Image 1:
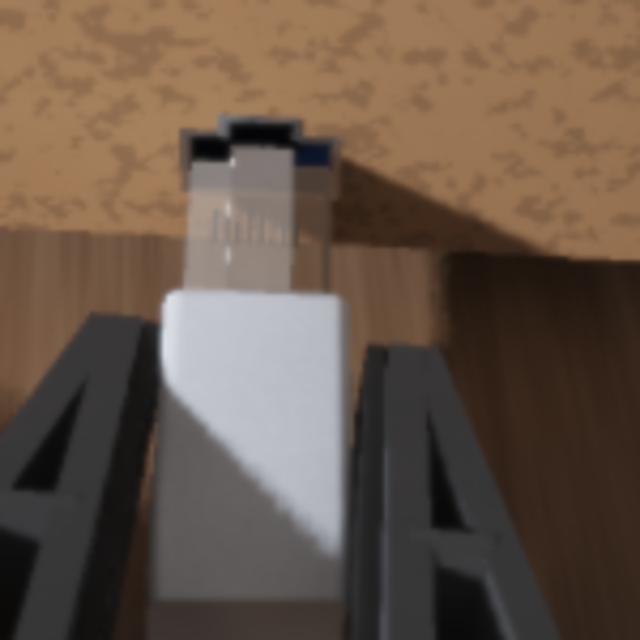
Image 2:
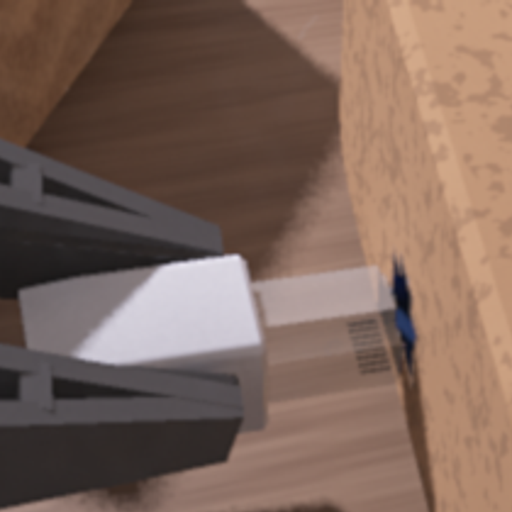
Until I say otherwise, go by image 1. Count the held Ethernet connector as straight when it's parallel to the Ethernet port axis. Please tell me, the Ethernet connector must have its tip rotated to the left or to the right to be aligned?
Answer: To the right.

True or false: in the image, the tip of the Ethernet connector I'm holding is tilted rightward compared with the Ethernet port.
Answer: False

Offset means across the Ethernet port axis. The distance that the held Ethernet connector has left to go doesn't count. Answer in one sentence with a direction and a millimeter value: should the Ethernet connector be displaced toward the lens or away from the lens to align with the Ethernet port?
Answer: It should be displaced 0.9 mm toward the lens.

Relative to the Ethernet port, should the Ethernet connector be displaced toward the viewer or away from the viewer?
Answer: Toward the viewer

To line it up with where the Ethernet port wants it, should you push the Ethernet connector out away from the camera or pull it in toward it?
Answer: Pull in

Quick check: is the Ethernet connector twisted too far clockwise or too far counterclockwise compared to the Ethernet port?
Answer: clockwise

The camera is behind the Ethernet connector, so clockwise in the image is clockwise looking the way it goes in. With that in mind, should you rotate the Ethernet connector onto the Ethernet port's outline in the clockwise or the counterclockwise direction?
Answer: Rotate it in the counterclockwise direction.

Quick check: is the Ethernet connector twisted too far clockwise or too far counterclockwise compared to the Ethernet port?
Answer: clockwise
